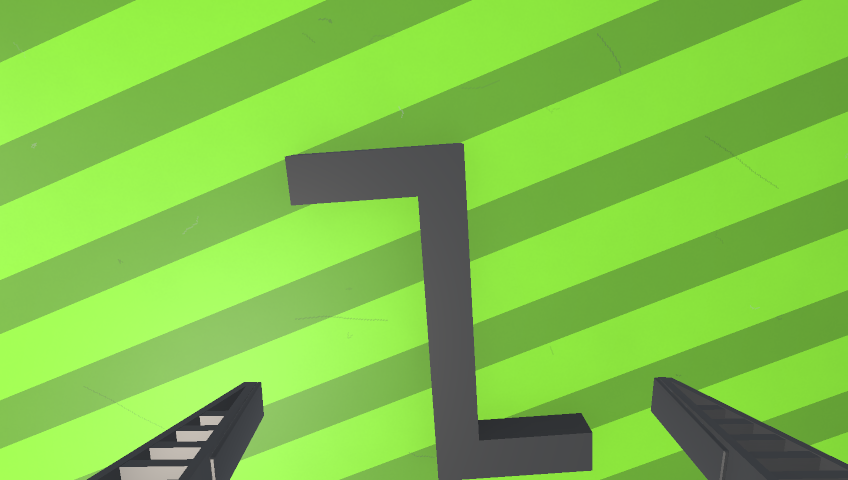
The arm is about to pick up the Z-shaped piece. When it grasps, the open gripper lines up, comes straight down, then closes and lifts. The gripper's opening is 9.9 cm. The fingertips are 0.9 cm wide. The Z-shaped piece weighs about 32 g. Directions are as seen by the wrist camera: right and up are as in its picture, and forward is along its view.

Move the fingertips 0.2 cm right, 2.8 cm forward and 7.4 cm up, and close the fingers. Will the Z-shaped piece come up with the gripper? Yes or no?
No

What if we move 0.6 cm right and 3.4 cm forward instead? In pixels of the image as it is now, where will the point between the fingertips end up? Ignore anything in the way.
(470, 363)

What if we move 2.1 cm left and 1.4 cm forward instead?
(379, 380)

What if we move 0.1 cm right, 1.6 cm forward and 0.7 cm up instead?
(456, 355)

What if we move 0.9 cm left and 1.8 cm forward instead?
(422, 377)

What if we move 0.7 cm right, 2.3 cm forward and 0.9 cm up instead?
(476, 342)

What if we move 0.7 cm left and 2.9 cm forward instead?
(428, 367)

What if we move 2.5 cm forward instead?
(452, 372)
